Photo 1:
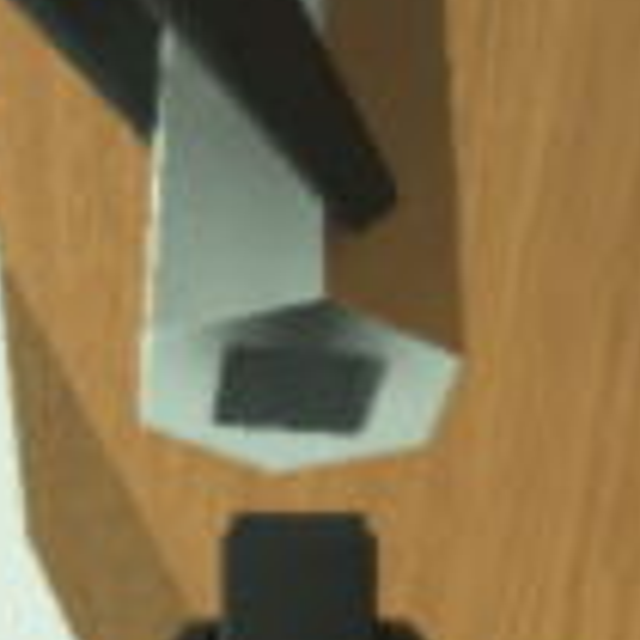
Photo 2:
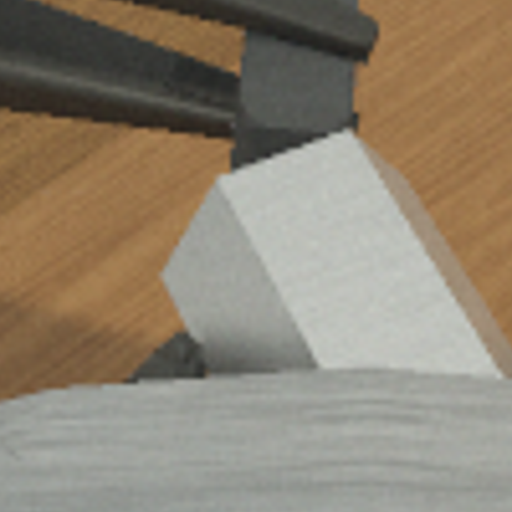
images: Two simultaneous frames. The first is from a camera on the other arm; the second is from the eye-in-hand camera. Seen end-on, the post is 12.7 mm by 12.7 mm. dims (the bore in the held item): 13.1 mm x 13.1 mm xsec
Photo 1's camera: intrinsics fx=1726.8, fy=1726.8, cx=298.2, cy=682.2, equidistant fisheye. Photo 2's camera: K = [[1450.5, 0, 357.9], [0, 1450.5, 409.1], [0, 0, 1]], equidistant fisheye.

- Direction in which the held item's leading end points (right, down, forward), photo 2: [-0.44, -0.80, 0.41]
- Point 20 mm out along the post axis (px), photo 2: [278, 302]
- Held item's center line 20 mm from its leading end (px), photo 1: [298, 197]
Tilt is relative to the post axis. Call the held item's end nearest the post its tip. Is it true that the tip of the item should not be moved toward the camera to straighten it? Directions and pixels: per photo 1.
Yes
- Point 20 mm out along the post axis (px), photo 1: [298, 268]
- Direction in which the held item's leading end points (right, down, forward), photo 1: [-0.01, 0.93, -0.36]
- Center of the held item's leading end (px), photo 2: [284, 223]
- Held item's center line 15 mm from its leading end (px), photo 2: [346, 333]
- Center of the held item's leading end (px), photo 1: [297, 392]
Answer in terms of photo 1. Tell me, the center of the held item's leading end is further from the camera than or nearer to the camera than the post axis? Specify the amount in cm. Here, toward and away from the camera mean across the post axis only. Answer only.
Further, 0.01 cm
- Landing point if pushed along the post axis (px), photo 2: [289, 155]
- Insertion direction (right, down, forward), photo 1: [0.00, 0.99, 0.12]
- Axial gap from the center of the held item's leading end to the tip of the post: 0.98 cm
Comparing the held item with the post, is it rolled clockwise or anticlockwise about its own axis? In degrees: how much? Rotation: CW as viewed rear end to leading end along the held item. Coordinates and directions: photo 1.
Anticlockwise, 8 deg
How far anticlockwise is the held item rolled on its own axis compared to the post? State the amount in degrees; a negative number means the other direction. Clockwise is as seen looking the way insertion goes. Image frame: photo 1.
8
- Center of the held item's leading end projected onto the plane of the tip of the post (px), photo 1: [297, 511]
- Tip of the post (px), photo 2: [288, 156]
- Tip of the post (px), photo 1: [298, 511]
